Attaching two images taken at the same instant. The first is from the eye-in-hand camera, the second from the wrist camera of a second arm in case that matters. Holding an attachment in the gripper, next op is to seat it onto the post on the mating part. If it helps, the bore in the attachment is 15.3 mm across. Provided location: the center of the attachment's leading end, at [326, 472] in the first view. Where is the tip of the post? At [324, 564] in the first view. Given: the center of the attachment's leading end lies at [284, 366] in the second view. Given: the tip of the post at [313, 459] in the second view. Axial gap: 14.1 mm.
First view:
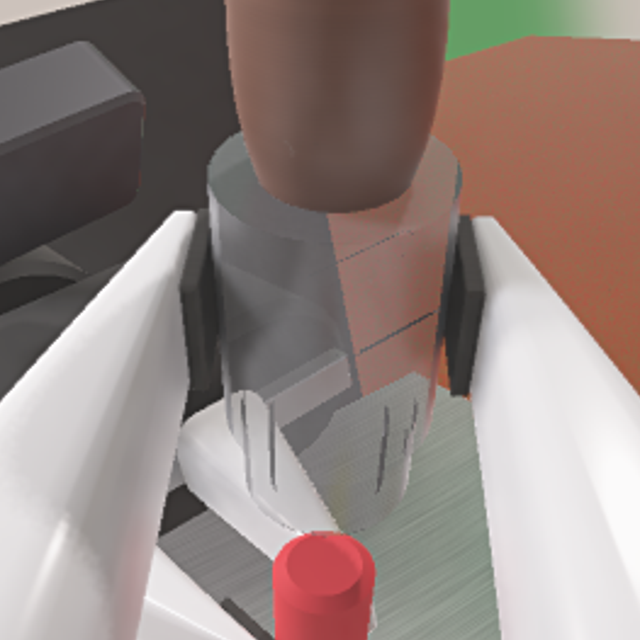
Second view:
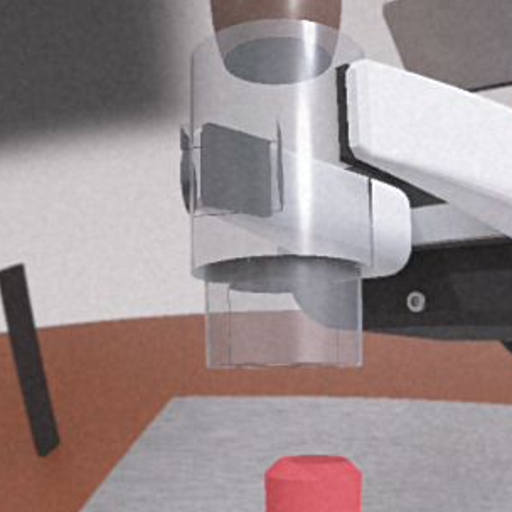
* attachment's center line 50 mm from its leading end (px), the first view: [335, 152]
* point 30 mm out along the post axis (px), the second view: [310, 262]
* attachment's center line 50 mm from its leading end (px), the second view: [277, 52]
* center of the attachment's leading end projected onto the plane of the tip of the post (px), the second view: [286, 463]
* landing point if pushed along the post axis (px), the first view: [324, 530]
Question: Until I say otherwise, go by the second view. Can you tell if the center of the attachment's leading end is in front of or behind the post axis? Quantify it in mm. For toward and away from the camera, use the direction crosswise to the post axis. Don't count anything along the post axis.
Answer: in front, 4.5 mm
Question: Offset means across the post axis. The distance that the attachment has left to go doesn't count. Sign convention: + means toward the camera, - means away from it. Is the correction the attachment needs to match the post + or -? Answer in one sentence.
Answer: The correction is -.
